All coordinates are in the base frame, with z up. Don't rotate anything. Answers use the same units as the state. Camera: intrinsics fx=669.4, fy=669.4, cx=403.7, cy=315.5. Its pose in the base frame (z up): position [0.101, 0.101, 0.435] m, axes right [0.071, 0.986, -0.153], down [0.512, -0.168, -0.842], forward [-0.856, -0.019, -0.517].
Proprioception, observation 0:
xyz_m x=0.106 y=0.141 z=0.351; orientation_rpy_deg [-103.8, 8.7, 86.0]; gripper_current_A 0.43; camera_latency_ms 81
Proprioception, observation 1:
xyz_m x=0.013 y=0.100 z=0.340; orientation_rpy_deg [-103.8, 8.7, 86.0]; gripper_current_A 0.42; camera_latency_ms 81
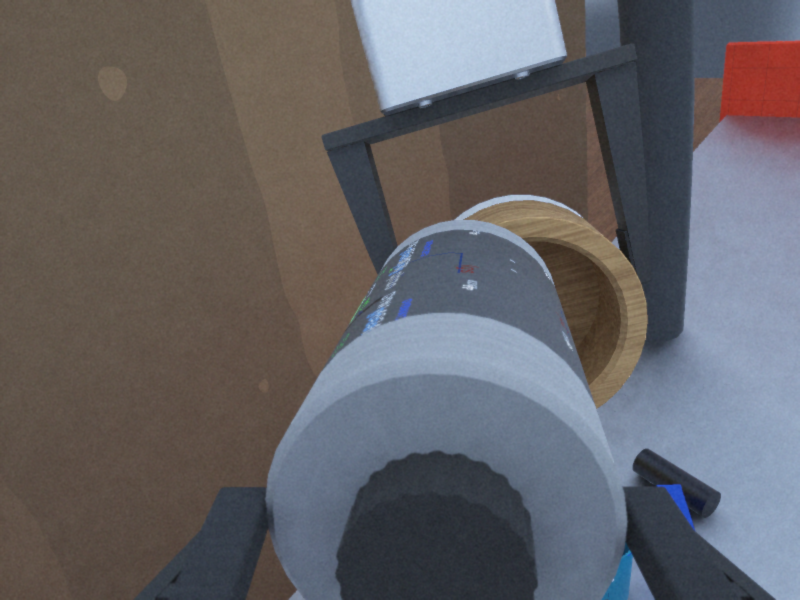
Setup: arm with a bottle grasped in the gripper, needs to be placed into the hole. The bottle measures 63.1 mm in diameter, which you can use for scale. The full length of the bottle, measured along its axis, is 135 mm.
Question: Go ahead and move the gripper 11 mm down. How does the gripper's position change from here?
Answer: x=0.000 y=0.000 z=-0.011
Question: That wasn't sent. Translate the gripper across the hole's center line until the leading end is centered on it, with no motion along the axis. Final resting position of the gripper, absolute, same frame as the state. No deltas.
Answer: x=0.018 y=0.123 z=0.326
